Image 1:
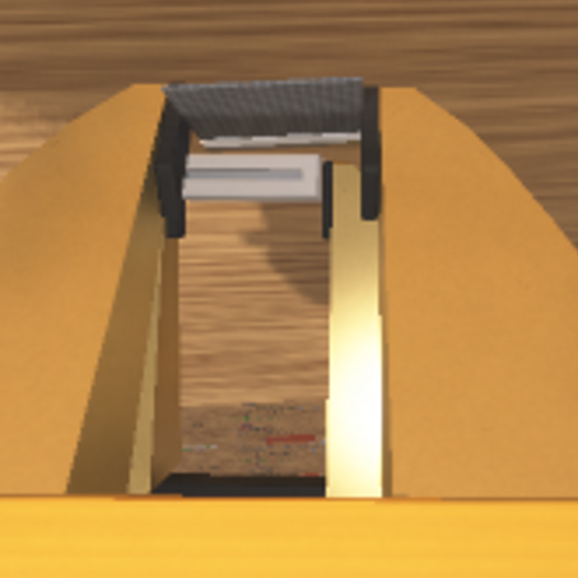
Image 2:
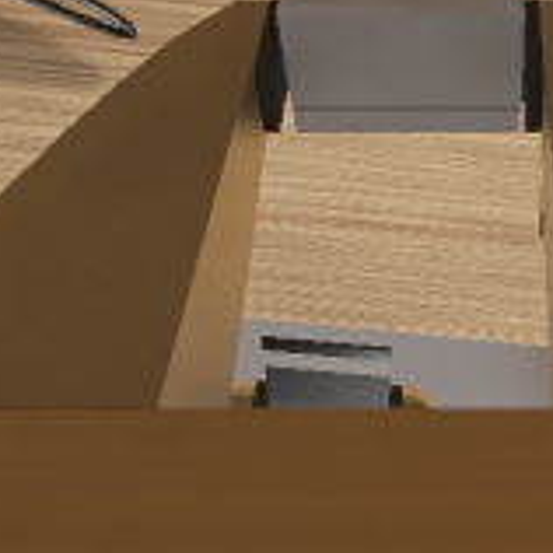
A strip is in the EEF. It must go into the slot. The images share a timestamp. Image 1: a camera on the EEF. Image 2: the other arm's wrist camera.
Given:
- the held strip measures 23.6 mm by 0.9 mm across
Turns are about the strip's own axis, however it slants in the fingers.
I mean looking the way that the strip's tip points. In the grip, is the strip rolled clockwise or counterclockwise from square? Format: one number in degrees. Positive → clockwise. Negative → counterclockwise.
-3
